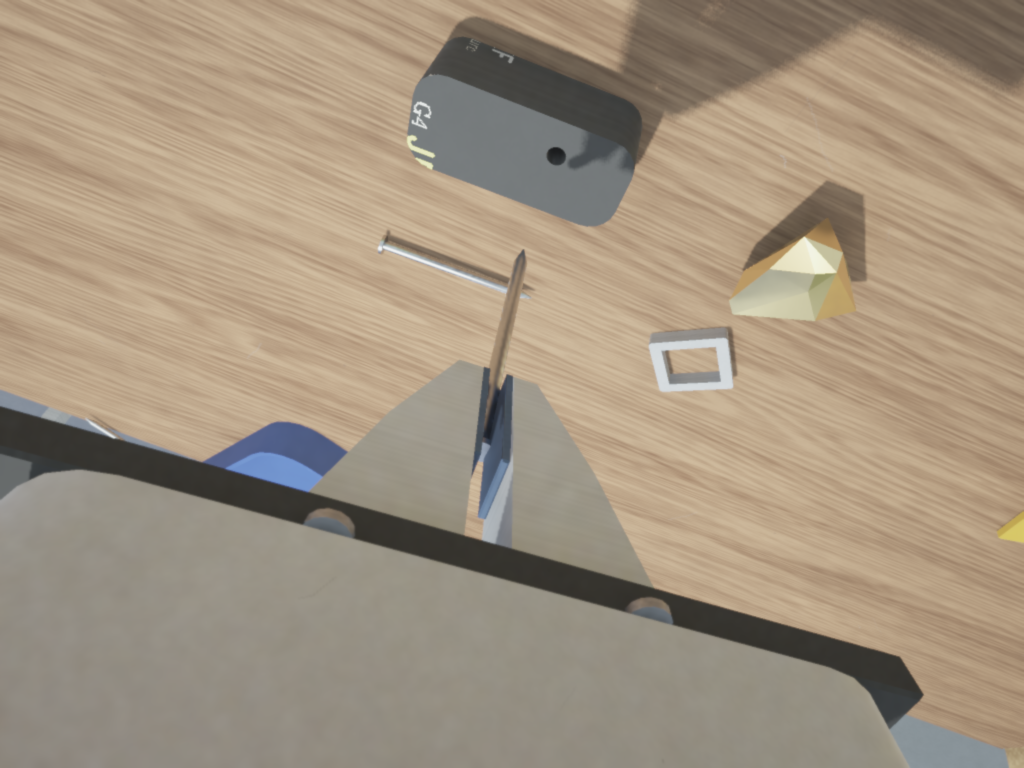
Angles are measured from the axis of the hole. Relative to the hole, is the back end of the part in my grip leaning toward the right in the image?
Yes

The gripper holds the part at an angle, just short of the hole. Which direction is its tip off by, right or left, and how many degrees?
Left, 4 degrees

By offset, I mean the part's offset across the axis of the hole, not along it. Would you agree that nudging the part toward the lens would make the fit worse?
No

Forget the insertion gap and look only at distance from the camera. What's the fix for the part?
Move it toward the camera.
